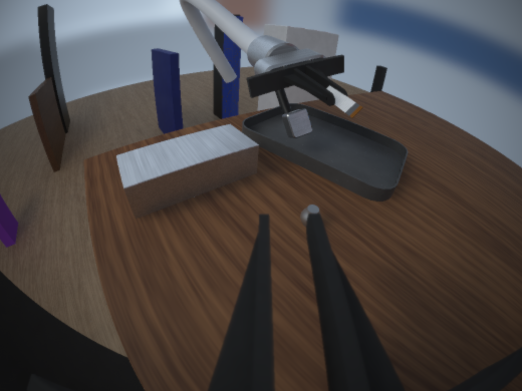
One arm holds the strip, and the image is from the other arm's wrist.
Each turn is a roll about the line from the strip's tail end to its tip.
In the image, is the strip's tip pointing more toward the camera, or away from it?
toward
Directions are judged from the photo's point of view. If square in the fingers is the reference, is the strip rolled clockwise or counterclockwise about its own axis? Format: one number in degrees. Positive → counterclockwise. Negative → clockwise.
32
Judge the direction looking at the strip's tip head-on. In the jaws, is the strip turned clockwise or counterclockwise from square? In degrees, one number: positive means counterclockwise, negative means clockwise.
32
